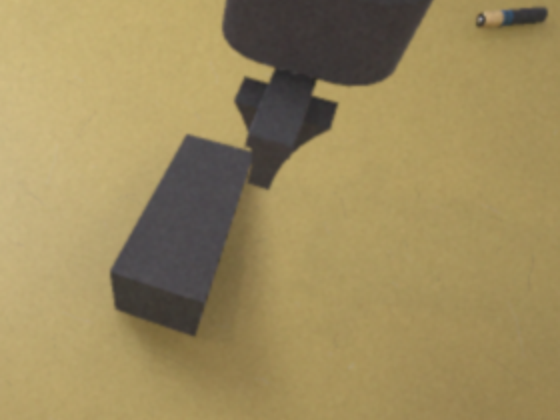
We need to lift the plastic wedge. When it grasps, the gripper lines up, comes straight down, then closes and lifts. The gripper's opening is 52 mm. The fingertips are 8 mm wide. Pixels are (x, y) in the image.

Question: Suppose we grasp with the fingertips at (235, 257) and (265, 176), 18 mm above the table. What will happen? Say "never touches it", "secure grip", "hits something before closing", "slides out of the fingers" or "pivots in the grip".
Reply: never touches it
